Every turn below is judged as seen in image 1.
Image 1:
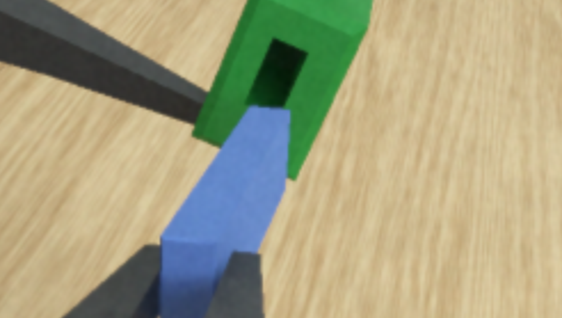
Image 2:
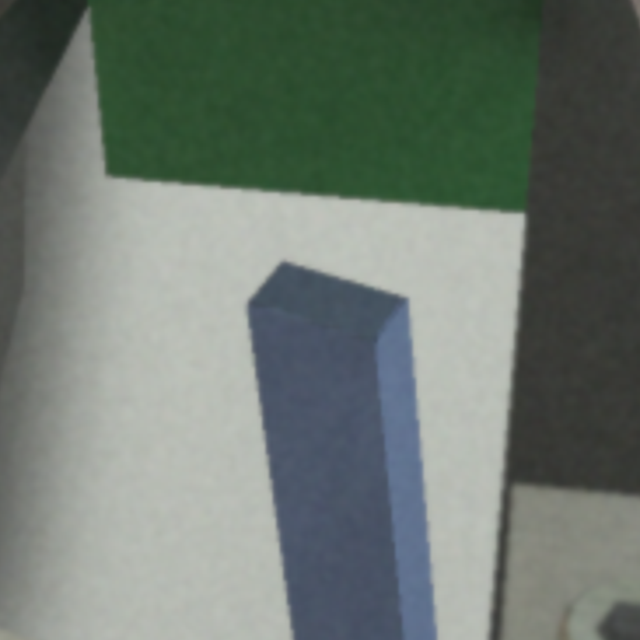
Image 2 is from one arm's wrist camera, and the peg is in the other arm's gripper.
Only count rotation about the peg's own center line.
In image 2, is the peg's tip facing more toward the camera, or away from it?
Toward
